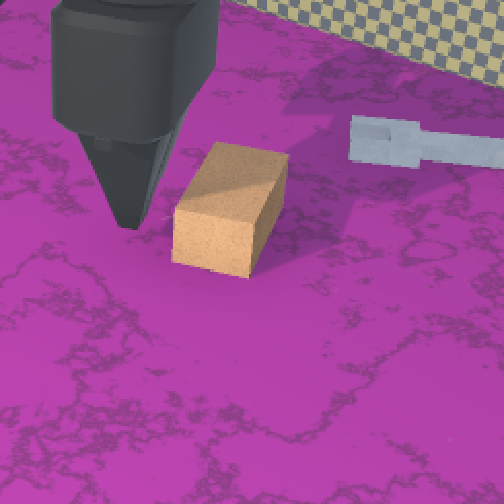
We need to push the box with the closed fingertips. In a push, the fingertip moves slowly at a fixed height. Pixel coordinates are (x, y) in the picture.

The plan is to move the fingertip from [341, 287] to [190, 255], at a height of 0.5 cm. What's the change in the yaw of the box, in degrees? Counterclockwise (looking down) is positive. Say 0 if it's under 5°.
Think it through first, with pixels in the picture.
In the picture, it goes mostly left.
The center of mass is at [231, 206]. Projected to the push's height, it's at [230, 224].
The push's line passes below the center of mass.
Pushing left, below the center of mass, turns it clockwise.
Answer: -48
